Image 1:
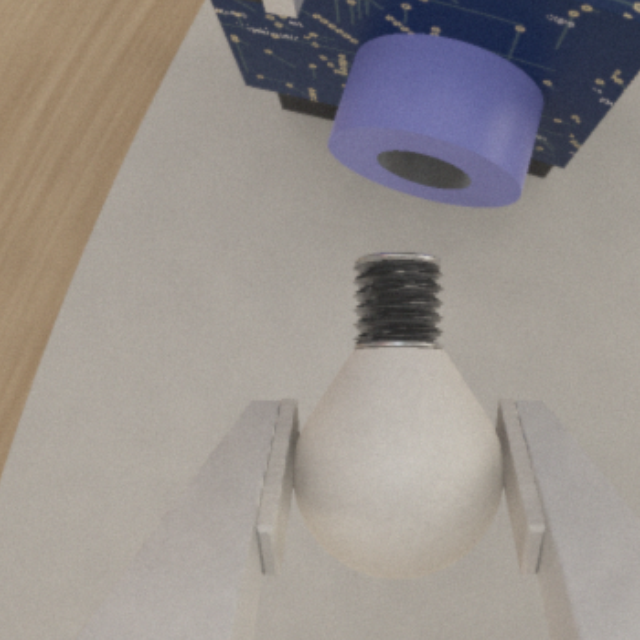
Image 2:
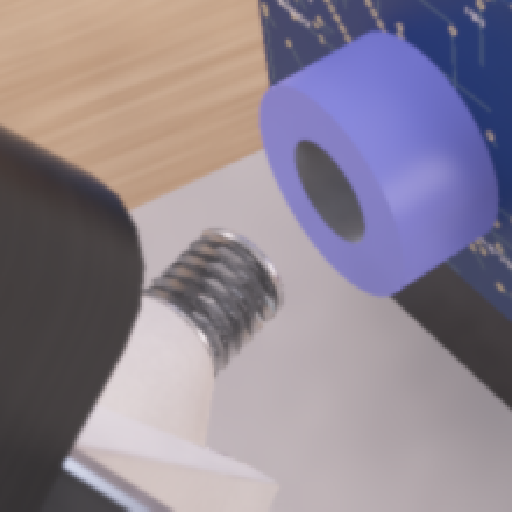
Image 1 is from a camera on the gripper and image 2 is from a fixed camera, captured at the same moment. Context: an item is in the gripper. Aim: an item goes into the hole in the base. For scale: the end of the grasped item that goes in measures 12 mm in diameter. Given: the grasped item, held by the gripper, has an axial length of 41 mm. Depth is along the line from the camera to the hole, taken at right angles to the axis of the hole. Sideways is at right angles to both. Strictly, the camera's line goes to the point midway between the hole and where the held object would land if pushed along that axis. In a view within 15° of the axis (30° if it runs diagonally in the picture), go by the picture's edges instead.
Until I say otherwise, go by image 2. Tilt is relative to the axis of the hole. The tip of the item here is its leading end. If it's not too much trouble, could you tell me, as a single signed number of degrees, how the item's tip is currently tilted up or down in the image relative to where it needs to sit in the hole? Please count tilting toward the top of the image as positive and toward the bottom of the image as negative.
+12°
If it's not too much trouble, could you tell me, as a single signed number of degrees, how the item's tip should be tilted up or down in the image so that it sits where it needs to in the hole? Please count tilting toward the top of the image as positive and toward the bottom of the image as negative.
-12°
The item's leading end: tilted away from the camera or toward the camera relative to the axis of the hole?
away
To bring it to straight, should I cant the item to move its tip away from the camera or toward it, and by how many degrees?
Tip toward the camera, 10°
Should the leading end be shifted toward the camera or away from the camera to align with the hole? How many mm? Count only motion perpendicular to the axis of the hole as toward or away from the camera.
toward, 3 mm
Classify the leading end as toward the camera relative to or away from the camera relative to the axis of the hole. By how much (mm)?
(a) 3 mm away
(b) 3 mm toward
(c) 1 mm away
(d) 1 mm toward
a
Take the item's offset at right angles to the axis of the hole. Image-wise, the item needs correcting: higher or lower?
Higher
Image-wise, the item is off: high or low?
Low
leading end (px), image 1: (398, 260)
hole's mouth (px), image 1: (423, 170)
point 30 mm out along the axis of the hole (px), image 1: (360, 394)
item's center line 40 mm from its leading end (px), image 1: (398, 565)
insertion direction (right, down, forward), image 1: [0.27, -0.96, -0.02]
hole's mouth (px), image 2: (329, 191)
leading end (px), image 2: (243, 269)
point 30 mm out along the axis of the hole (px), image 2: (92, 334)
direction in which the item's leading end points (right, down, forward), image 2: [0.60, -0.53, 0.61]
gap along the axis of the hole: 12 mm
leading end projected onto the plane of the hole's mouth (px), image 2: (331, 215)
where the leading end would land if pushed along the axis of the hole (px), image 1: (421, 179)
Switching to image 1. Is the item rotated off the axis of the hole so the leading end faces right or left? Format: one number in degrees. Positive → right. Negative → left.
-15
